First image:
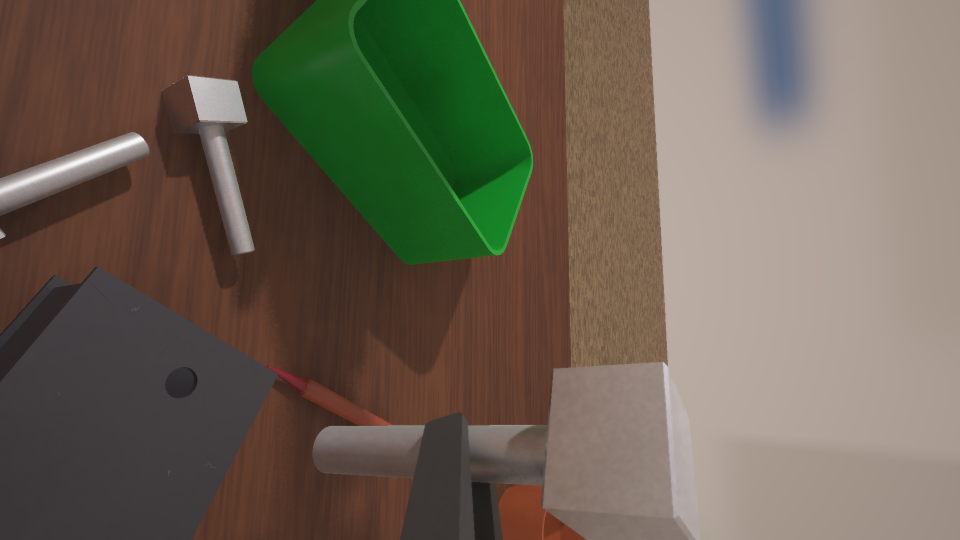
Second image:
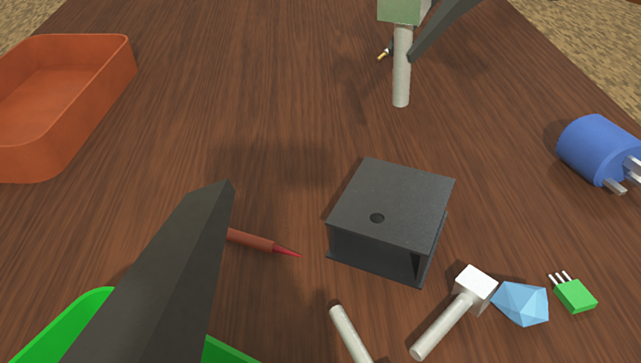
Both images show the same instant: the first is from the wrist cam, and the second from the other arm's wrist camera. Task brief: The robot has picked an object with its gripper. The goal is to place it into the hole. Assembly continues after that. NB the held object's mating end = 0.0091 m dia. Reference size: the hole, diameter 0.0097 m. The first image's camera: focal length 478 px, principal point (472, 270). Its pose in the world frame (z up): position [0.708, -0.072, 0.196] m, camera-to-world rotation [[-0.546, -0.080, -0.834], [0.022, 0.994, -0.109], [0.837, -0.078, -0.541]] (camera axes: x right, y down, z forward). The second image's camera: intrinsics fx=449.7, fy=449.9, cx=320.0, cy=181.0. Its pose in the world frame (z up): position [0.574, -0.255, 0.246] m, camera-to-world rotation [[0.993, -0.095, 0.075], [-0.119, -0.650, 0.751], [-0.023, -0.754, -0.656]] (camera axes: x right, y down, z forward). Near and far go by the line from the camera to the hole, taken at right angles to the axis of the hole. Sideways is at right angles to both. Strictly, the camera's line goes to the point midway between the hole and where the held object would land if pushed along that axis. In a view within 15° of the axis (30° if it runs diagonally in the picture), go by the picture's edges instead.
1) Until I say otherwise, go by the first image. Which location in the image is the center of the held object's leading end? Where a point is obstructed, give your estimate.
(327, 449)
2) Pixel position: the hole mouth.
(181, 382)
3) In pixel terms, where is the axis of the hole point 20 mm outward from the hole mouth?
(216, 386)
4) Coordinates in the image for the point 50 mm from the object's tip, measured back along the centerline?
(561, 455)
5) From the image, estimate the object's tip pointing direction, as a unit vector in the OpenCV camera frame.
[-0.87, 0.15, 0.46]
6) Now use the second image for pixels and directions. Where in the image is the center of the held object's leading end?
(400, 103)
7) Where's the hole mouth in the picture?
(377, 218)
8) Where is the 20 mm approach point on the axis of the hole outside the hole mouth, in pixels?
(379, 195)
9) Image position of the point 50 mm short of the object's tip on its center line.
(404, 16)
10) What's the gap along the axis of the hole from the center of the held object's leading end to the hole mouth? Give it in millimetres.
80.0 mm
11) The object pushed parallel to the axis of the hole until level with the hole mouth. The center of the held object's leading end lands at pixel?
(388, 207)
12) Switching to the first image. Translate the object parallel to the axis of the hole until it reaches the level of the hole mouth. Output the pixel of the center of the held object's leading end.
(145, 415)
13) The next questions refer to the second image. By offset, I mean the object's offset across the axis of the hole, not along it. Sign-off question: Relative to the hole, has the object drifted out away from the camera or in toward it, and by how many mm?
Out away from the camera, 10.9 mm
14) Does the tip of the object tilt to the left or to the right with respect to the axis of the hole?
Right
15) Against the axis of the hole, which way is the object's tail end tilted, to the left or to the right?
Left
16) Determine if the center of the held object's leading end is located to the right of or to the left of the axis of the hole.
Right
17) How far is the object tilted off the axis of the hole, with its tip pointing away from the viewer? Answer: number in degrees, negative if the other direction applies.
5.9
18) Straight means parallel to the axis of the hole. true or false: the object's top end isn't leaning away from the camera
true
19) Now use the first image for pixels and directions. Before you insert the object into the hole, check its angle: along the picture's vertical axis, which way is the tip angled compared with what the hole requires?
Down
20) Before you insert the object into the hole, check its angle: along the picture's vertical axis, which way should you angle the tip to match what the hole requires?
Up
